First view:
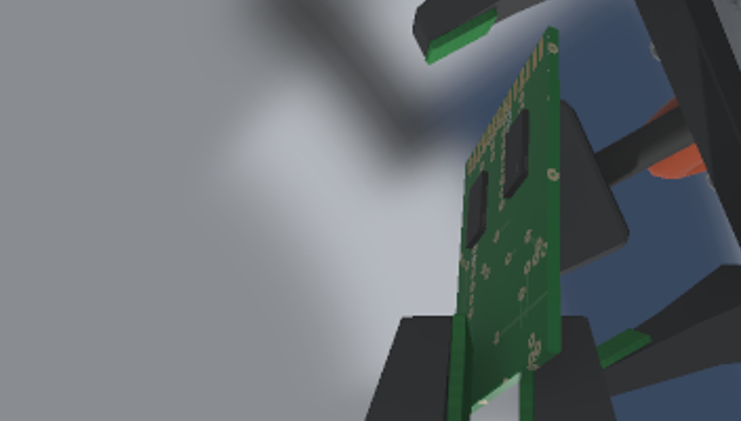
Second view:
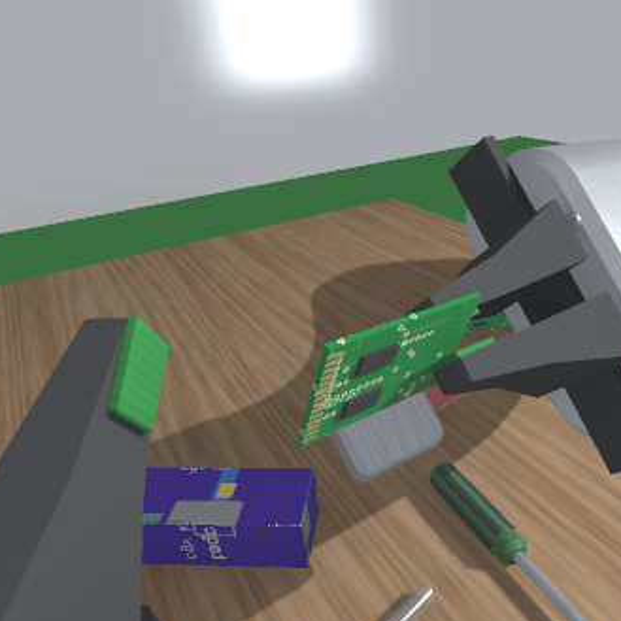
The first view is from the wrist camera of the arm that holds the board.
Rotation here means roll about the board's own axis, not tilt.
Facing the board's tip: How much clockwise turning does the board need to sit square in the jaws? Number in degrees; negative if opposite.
26

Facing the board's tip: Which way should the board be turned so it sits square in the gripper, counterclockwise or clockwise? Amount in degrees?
Clockwise, 26°

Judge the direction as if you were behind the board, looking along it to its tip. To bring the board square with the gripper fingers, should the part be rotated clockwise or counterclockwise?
Counterclockwise

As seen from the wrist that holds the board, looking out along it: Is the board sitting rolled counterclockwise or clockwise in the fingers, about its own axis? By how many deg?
Clockwise, 26°
